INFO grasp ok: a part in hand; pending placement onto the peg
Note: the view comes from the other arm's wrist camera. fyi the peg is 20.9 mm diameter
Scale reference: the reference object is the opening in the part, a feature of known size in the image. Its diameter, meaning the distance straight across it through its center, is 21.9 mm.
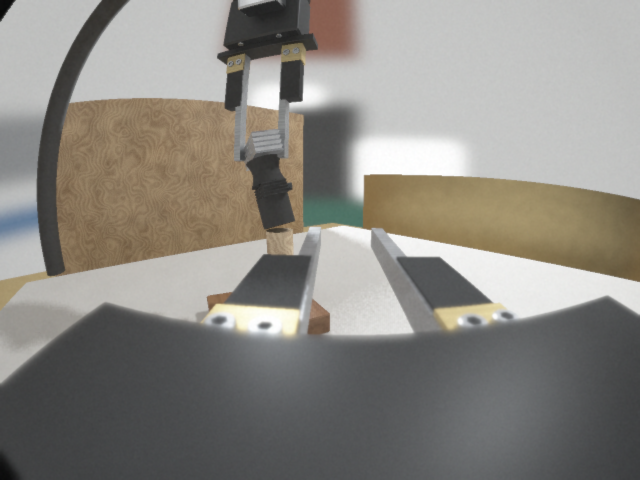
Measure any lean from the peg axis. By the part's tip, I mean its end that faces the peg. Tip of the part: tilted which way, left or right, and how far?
13° to the right
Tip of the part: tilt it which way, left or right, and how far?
13° to the left
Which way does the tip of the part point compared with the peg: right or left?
Right
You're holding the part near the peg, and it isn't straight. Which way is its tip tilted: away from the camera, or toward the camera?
toward
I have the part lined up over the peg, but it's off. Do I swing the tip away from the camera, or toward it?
Away from the camera.
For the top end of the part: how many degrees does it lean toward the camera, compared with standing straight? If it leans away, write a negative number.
-10°
